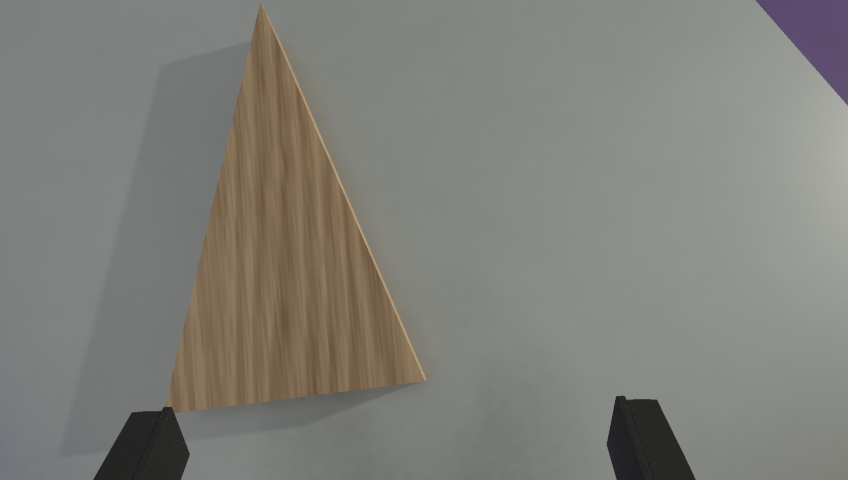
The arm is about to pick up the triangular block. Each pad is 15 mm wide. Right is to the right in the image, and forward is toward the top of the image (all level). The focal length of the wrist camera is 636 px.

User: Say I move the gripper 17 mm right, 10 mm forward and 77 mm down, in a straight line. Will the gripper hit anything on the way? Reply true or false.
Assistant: true

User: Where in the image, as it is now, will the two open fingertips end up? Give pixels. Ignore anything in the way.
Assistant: [326, 374] and [599, 367]

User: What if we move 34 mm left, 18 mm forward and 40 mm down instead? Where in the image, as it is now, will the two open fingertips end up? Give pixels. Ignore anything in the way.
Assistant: [124, 346] and [445, 338]

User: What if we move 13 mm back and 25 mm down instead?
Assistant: [219, 474] and [586, 466]

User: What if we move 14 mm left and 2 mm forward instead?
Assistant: [116, 422] and [541, 412]
